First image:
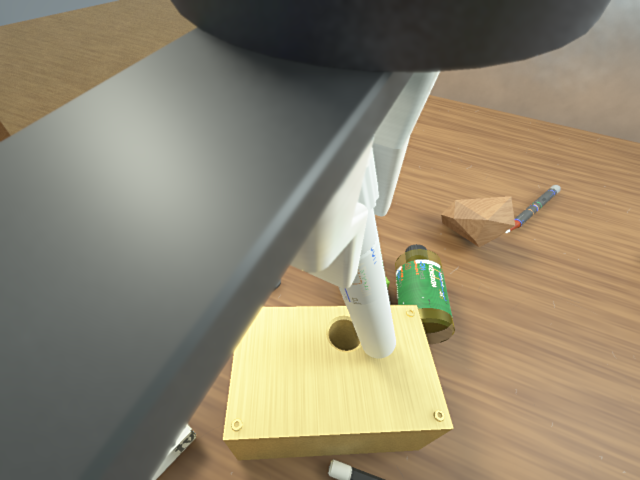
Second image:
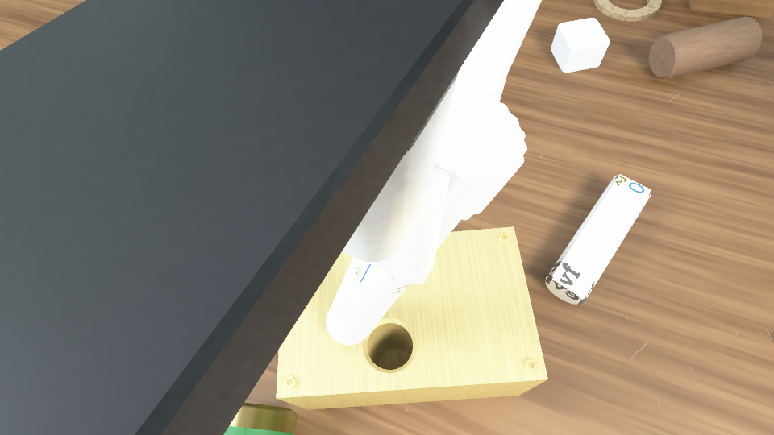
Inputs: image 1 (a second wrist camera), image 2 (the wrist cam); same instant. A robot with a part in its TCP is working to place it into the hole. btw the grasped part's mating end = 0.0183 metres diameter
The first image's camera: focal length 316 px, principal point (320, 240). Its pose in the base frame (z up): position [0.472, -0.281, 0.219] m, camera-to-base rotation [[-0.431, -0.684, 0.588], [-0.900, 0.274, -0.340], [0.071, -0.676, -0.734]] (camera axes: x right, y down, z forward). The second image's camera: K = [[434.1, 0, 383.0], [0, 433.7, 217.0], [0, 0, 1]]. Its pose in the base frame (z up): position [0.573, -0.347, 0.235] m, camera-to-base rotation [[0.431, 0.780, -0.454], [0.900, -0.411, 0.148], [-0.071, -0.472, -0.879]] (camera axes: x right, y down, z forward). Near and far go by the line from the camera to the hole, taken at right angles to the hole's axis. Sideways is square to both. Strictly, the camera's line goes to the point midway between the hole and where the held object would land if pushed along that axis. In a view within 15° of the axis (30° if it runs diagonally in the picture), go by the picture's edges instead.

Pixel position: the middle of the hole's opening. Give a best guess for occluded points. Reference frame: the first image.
(345, 333)

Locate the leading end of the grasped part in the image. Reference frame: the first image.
(378, 341)

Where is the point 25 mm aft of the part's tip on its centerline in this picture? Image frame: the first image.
(372, 321)

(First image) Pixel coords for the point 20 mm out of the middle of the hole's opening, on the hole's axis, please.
(350, 315)

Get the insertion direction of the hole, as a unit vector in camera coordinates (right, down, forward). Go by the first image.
[-0.07, 0.68, 0.73]

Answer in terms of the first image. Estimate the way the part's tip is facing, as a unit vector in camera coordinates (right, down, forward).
[0.25, 0.63, 0.74]

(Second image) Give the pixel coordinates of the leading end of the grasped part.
(348, 323)

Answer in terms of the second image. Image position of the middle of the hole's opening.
(389, 344)

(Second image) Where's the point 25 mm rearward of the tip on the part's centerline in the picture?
(360, 302)

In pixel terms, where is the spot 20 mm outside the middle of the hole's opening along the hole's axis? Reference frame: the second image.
(386, 333)

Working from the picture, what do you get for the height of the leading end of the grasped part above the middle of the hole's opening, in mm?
6.7

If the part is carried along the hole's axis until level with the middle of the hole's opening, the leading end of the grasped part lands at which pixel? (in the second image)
(350, 327)

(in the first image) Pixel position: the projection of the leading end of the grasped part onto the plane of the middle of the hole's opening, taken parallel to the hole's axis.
(375, 347)

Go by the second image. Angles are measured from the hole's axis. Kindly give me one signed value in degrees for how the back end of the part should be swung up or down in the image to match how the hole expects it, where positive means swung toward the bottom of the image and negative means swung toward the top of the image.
+2°

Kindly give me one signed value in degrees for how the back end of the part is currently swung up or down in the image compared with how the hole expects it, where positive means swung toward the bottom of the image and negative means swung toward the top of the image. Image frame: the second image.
-2°

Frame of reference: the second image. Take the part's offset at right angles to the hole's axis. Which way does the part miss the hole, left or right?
left

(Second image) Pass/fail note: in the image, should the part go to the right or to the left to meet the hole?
To the right

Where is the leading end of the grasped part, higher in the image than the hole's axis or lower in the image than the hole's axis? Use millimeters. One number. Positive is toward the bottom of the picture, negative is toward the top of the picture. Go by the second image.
-7.6

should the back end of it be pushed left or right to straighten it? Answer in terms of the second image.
left

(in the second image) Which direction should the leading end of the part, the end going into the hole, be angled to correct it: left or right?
right

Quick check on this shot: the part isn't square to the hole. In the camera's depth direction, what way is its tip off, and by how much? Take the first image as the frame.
Away from the camera, 10°

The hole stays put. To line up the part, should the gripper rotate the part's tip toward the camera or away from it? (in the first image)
Rotate the tip 10° toward the camera.
